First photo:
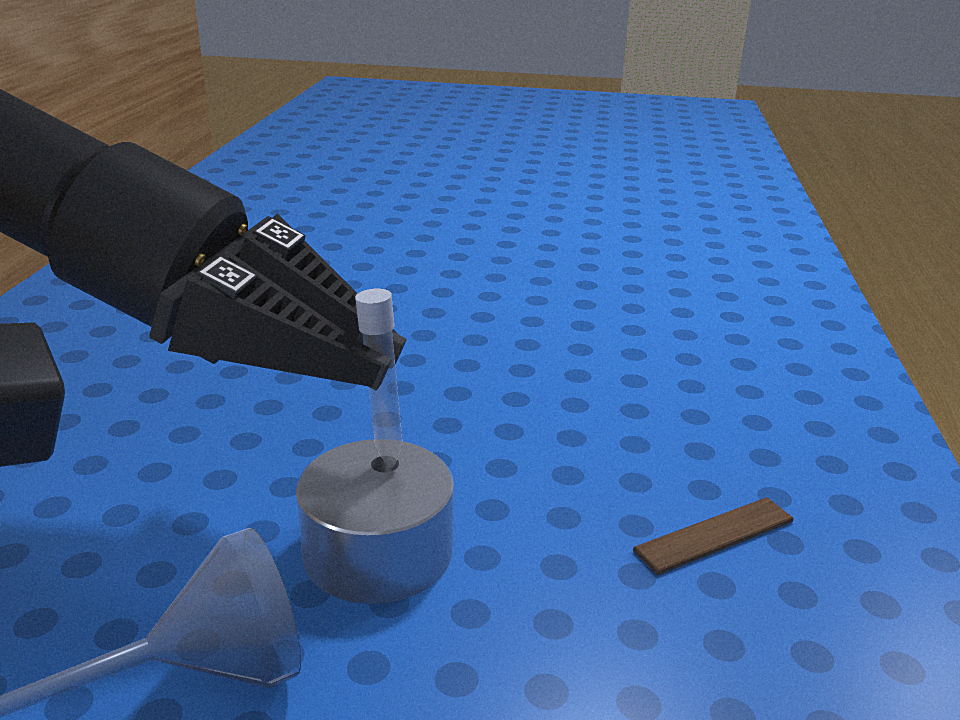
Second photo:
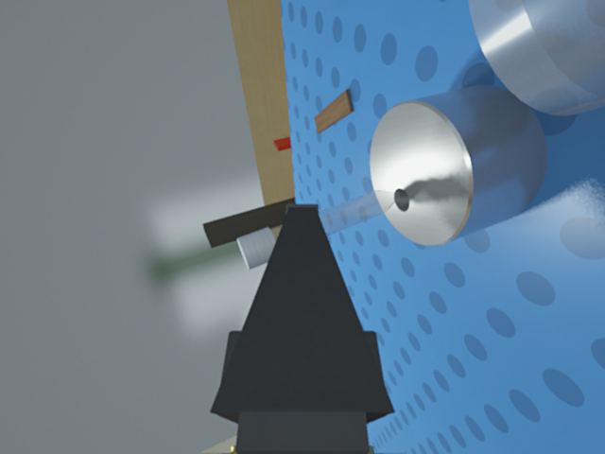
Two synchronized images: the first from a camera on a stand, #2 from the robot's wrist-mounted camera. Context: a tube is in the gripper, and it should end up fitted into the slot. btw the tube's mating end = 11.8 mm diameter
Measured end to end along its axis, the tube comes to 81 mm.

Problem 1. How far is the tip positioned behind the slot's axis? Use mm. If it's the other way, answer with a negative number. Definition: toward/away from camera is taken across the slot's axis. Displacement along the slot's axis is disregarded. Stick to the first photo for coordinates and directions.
-2

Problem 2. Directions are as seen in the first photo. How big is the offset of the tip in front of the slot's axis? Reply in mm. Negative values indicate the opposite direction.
2

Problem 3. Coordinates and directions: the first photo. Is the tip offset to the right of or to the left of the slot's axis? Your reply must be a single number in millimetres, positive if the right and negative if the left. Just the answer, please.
3

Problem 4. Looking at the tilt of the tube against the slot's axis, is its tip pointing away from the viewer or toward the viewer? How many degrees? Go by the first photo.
Toward, 1 degree

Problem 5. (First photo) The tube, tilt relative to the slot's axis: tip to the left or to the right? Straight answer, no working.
Right

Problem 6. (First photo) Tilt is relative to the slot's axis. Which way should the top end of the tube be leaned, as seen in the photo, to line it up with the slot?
Right
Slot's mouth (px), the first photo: [385, 463]
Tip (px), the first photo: [391, 465]
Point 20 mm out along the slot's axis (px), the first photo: [383, 425]
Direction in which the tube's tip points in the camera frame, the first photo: [0.04, 0.89, 0.46]
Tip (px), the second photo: [397, 194]
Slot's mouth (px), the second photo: [401, 199]
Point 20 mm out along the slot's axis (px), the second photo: [366, 211]
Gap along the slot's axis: 0 mm
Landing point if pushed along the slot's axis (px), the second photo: [398, 194]
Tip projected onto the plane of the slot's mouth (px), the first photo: [391, 466]

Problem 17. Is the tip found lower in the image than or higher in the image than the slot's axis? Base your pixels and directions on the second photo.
Higher
